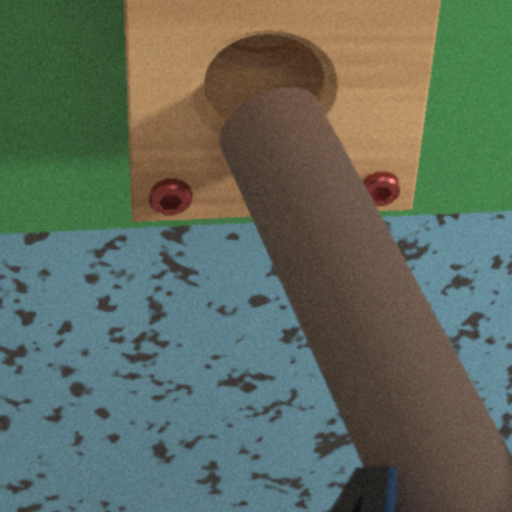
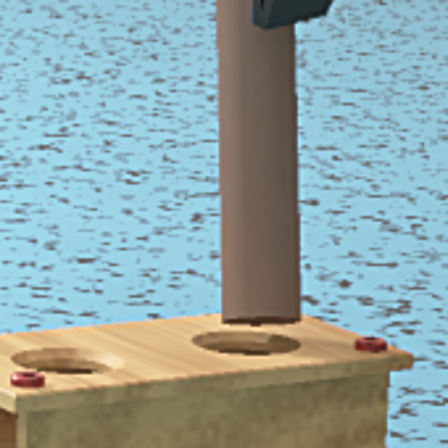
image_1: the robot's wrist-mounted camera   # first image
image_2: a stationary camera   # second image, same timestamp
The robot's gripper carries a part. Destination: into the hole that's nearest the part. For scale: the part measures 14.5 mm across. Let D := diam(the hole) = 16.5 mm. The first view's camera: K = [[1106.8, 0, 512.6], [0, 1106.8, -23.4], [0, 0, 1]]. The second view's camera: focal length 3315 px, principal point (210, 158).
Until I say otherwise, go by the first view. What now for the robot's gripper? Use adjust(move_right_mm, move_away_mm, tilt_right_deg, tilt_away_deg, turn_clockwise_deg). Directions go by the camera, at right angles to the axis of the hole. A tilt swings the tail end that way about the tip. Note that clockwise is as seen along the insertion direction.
adjust(-0.5, -3.8, -17, -9, 0)
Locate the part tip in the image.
(271, 126)
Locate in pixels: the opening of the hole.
(265, 89)
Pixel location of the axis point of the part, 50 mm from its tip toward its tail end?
(429, 444)
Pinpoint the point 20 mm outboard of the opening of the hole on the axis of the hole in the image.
(271, 188)
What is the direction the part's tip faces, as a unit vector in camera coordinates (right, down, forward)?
[-0.48, -0.61, 0.63]
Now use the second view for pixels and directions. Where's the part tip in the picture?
(261, 321)
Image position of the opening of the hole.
(246, 342)
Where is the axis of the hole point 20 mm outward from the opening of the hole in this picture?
(251, 233)
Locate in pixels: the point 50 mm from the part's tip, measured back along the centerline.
(256, 48)
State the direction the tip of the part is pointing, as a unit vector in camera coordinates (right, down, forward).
[0.02, 0.99, -0.17]
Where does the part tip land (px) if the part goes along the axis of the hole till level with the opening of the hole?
(261, 340)
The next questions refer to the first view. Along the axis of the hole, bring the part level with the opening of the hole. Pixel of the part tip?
(270, 110)
